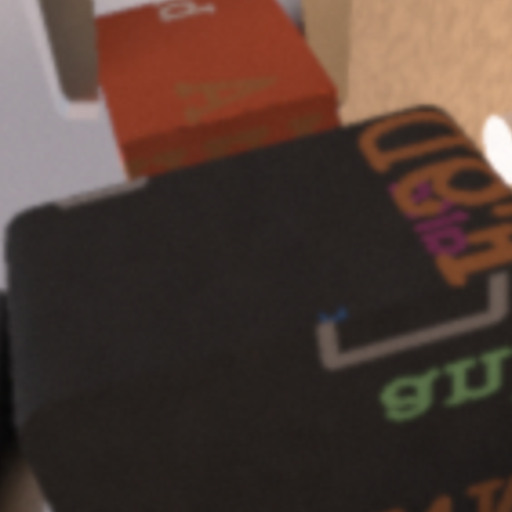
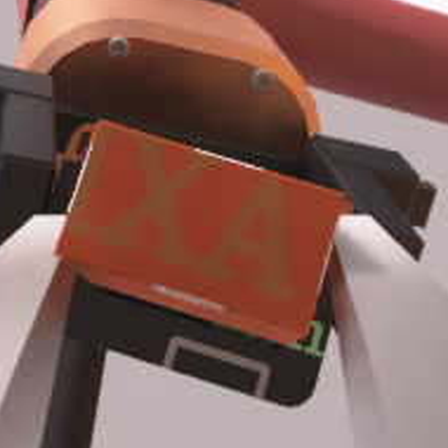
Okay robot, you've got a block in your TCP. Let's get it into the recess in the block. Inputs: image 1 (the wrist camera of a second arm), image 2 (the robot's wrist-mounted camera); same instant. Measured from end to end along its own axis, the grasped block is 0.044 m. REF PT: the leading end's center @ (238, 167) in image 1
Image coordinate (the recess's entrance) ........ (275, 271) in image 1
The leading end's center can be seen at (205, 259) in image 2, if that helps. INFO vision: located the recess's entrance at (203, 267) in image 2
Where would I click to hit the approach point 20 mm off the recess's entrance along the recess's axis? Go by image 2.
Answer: (201, 256)
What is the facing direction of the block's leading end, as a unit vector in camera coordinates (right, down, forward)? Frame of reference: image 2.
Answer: [0.00, 0.30, 0.95]
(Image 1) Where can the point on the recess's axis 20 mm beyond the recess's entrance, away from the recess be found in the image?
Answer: (239, 188)
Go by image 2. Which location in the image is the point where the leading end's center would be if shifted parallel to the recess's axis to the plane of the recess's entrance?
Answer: (207, 273)
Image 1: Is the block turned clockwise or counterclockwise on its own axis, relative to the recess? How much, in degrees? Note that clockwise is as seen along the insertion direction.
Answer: 0.0 degrees
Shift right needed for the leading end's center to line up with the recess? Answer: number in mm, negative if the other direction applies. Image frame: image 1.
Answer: -1.1
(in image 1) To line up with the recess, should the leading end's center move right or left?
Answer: left
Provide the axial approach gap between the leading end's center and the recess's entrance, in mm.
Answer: 24.3 mm
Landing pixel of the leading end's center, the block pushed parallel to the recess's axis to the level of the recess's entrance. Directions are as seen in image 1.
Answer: (282, 265)
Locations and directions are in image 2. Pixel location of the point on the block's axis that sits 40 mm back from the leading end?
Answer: (201, 228)
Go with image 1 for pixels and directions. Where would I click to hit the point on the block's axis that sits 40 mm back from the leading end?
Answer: (187, 52)
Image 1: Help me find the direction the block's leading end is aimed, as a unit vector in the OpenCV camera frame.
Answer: [0.25, 0.60, -0.76]
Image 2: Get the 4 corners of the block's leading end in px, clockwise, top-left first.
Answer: (126, 177), (318, 236), (287, 345), (91, 283)
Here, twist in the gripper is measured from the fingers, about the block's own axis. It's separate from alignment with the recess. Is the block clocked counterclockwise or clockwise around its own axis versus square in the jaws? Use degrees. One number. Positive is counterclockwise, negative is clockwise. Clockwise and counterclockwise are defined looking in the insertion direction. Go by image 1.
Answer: -17.1
